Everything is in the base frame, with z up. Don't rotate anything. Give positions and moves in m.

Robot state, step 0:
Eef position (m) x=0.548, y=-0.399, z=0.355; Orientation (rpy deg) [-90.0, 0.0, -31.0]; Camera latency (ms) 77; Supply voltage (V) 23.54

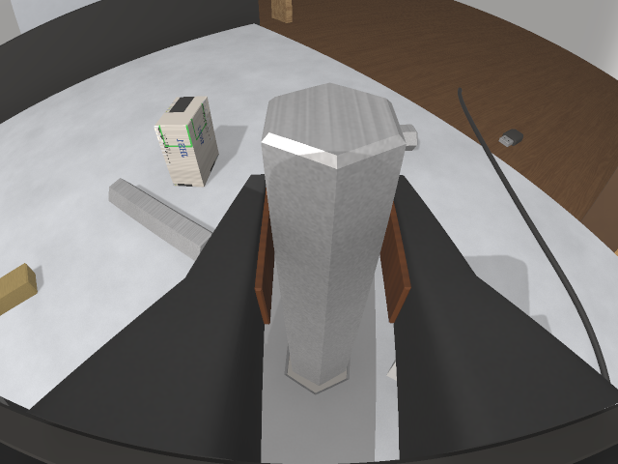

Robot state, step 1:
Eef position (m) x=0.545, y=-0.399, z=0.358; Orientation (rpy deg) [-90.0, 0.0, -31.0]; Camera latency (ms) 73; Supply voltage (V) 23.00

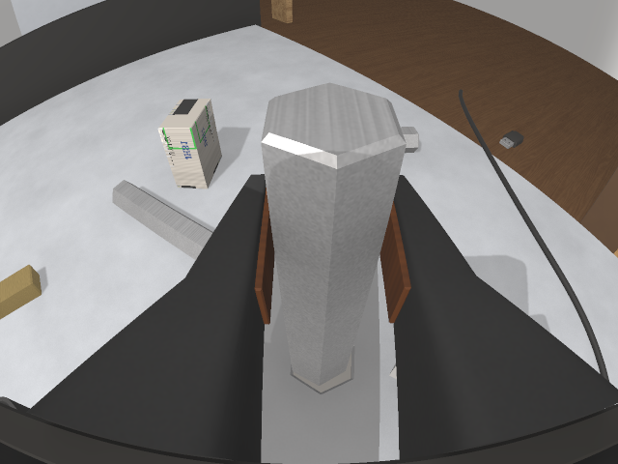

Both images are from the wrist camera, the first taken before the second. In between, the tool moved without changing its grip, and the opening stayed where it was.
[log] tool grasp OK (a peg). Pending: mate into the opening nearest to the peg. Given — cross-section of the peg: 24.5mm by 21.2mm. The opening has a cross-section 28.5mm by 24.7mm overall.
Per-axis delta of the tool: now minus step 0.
x=-0.003, y=0.000, z=0.003

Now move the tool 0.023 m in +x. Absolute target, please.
x=0.568, y=-0.399, z=0.358
